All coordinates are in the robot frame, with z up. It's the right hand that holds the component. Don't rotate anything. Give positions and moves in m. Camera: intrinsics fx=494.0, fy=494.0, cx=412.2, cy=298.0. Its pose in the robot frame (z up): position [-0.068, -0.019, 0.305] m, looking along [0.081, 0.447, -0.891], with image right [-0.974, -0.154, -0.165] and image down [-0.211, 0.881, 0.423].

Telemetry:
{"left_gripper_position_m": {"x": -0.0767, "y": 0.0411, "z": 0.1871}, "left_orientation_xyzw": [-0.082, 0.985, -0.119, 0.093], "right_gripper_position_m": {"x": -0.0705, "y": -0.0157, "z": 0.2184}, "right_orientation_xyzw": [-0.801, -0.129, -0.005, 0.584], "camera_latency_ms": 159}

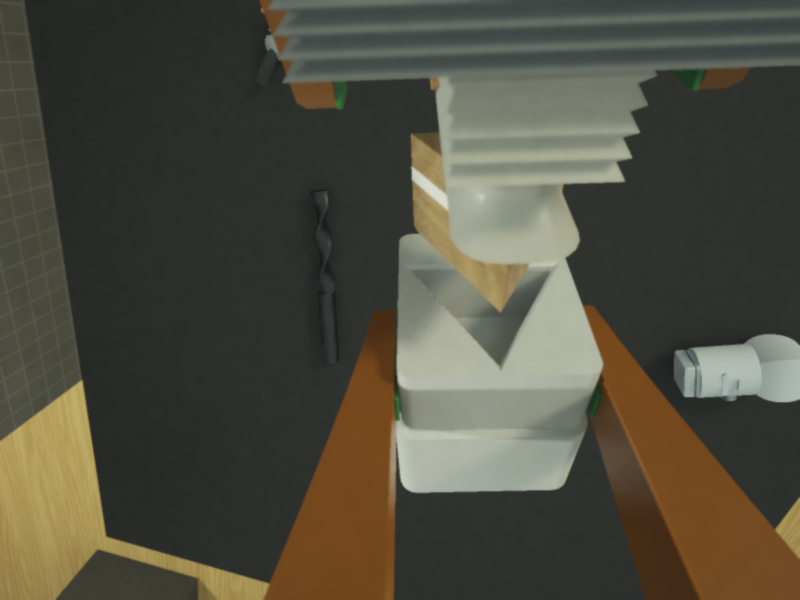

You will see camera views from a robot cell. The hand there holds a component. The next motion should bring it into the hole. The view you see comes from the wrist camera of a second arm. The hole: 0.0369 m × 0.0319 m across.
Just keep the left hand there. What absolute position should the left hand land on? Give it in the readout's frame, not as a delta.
{"x": -0.0767, "y": 0.0411, "z": 0.1871}

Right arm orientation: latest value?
[-0.801, -0.129, -0.005, 0.584]

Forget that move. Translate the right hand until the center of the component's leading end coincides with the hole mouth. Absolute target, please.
{"x": -0.0730, "y": -0.0013, "z": 0.2060}
